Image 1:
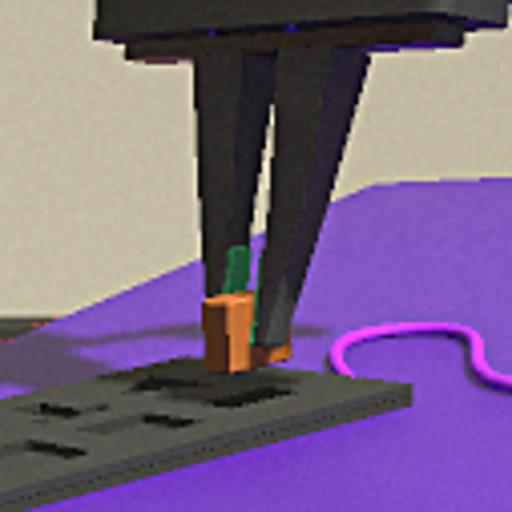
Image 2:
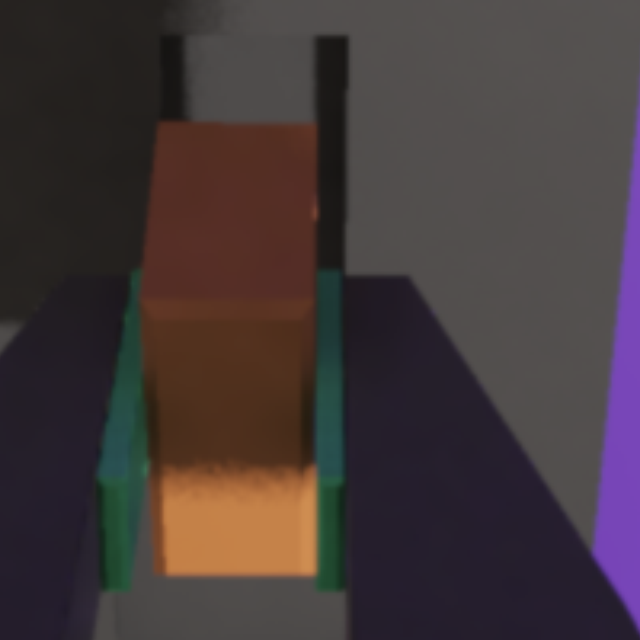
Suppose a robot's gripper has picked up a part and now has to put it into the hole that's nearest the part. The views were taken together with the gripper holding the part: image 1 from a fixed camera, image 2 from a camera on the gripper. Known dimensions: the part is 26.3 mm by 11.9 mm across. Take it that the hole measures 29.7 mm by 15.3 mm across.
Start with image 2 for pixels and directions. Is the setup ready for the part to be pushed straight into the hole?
Yes. It's lined up and straight, so guide it straight in.
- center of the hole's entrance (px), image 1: (249, 397)
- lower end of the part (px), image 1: (248, 366)
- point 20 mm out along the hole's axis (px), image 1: (247, 334)
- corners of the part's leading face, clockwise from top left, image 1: (209, 371), (265, 358), (287, 360), (230, 374)
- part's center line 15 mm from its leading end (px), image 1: (246, 318)
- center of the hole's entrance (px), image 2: (254, 185)
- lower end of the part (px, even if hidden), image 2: (240, 251)
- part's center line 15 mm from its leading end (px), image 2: (234, 378)
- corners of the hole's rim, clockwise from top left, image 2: (155, 34), (348, 35), (345, 322), (168, 322)
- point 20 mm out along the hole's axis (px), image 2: (247, 344)
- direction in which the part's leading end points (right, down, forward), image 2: [-0.01, -0.55, 0.83]
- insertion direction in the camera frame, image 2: [-0.01, -0.55, 0.83]
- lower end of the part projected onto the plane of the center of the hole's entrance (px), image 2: (244, 177)
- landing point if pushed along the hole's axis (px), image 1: (249, 396)
